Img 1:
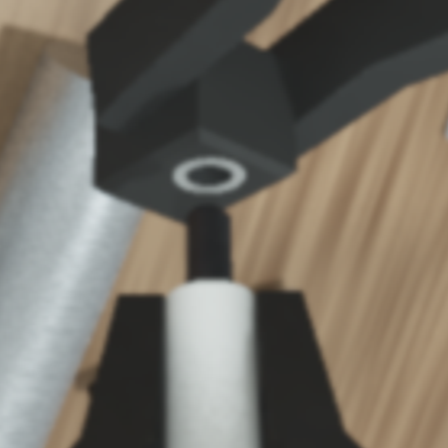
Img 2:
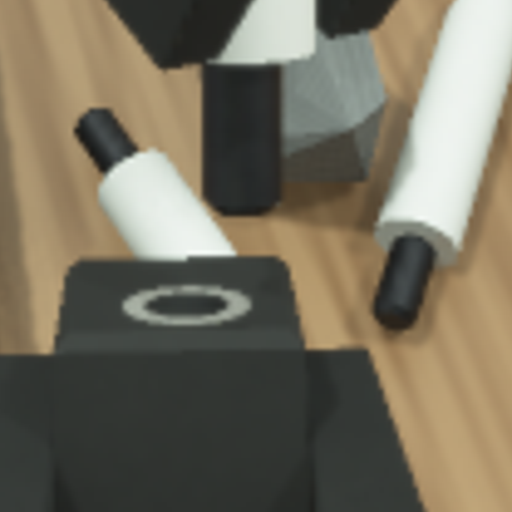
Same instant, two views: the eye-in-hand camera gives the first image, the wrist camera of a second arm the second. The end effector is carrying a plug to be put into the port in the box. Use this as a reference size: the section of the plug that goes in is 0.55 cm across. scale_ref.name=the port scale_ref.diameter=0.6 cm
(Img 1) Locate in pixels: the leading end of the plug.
(208, 211)
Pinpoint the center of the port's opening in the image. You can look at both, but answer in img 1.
(209, 175)
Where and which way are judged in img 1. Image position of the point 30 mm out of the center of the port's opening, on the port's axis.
(214, 414)
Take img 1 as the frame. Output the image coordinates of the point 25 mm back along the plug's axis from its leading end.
(212, 422)
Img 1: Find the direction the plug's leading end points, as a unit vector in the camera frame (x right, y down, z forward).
[-0.02, -0.81, 0.58]
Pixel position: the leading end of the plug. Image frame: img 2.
(243, 210)
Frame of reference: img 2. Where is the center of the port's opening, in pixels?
(186, 305)
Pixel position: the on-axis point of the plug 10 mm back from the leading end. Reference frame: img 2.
(241, 65)
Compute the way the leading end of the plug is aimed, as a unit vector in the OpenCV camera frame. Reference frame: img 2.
[0.02, 0.99, 0.11]
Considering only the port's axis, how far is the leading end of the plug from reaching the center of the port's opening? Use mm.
7.7 mm
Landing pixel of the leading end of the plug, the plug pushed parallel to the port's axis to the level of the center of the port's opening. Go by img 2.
(245, 320)
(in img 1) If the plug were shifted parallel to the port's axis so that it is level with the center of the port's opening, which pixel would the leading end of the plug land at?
(206, 154)
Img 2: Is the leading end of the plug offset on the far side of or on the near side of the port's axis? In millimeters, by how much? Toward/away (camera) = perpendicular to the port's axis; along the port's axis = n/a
near side, 3.7 mm
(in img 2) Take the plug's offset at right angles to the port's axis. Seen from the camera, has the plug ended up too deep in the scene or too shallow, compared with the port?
Too shallow
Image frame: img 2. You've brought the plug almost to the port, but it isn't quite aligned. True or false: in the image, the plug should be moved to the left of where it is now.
True
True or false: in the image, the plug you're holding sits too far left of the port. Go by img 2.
False
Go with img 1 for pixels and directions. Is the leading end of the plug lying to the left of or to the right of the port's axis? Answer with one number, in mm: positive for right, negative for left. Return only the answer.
-0.2
